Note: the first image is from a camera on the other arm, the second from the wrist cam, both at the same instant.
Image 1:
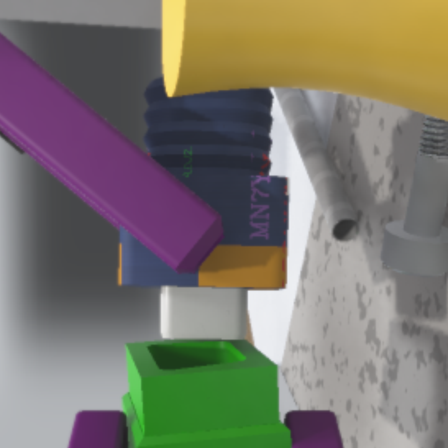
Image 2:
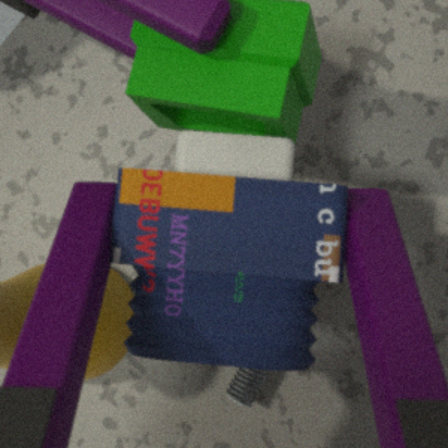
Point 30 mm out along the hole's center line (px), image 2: (179, 265)
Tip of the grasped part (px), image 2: (236, 140)
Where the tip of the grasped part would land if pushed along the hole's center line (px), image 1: (205, 347)
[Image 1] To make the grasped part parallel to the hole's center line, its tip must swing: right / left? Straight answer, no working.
Right
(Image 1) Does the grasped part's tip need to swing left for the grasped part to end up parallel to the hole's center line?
No
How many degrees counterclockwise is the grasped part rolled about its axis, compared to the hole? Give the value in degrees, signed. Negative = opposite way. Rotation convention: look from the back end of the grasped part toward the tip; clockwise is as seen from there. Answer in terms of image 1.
-12
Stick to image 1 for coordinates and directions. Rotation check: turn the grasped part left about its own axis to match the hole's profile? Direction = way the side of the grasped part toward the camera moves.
No
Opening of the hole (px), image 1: (195, 353)
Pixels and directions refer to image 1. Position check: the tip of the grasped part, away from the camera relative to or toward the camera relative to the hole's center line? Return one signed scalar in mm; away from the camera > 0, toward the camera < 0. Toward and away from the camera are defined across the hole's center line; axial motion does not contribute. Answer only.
5
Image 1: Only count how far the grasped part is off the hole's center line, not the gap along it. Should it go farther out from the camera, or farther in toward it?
Farther in toward the camera, 5 mm.
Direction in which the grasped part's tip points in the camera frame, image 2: [0.08, -0.98, 0.15]
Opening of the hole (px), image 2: (213, 123)
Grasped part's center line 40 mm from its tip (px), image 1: (210, 123)
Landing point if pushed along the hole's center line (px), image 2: (238, 131)
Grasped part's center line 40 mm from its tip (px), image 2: (220, 336)
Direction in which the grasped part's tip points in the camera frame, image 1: [-0.02, 1.00, 0.09]
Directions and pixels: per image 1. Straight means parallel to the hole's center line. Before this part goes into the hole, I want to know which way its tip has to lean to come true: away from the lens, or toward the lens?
Away from the lens
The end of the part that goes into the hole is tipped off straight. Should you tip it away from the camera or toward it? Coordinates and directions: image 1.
away
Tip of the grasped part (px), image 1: (205, 336)
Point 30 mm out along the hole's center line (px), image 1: (186, 189)
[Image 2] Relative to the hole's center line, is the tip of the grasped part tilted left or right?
Left
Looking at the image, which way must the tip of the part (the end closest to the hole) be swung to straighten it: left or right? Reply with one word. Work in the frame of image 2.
right
